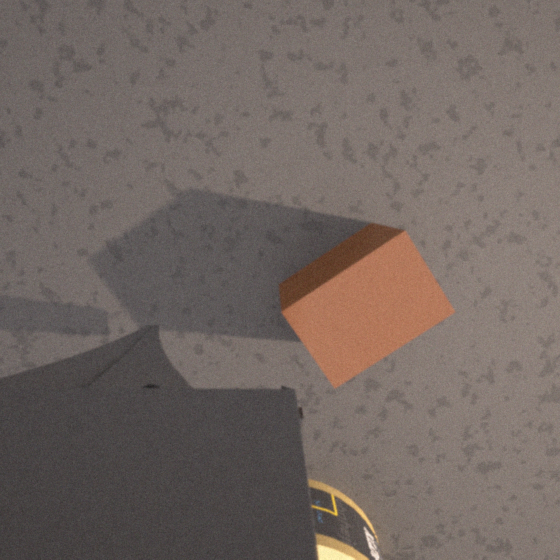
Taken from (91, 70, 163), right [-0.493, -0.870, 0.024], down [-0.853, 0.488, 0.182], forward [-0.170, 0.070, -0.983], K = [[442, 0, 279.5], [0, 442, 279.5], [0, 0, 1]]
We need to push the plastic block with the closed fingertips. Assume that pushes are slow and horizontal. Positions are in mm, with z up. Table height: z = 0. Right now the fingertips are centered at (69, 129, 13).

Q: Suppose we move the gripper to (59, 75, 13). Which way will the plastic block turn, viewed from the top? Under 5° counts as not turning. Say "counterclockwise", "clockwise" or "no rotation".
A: clockwise
